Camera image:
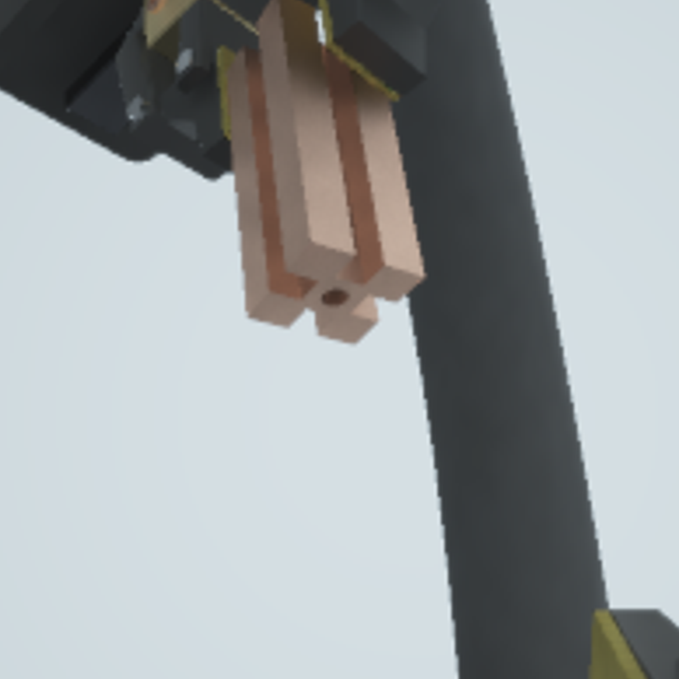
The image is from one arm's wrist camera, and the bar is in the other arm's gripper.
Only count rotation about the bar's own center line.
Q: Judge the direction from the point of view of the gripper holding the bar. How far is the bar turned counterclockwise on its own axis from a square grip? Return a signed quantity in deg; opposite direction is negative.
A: -15

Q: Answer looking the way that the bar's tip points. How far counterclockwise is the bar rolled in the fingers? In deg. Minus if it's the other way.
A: -15
